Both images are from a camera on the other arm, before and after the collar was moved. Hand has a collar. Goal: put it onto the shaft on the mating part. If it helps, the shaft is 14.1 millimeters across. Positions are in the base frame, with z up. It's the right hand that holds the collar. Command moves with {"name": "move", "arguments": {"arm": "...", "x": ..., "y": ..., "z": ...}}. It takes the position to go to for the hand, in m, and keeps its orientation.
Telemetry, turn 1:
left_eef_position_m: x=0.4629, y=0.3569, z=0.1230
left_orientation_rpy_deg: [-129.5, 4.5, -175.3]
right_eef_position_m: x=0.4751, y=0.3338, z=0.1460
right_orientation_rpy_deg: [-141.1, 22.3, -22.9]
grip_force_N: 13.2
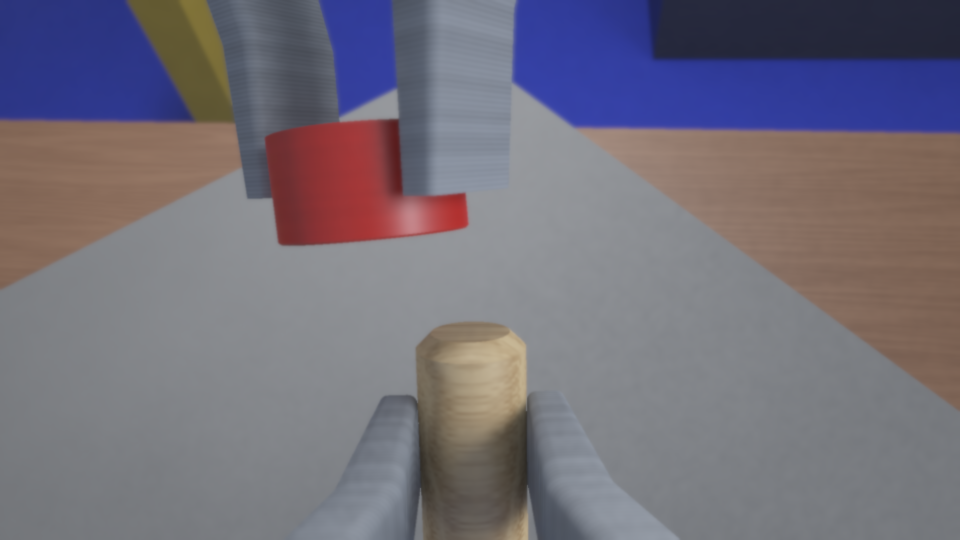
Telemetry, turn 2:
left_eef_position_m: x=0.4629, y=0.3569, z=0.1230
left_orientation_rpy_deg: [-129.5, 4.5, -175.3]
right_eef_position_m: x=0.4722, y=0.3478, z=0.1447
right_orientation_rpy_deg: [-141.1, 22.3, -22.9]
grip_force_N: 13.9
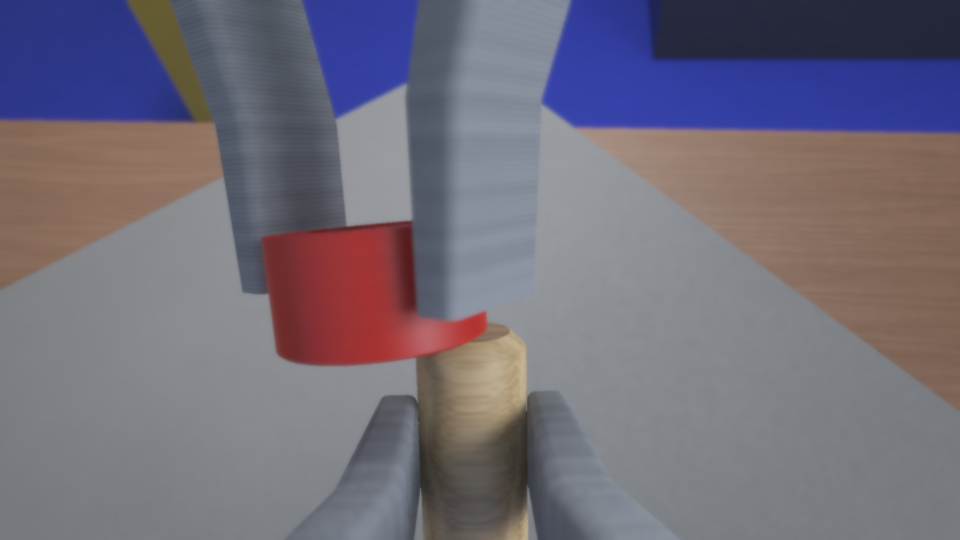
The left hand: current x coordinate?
0.4629 m
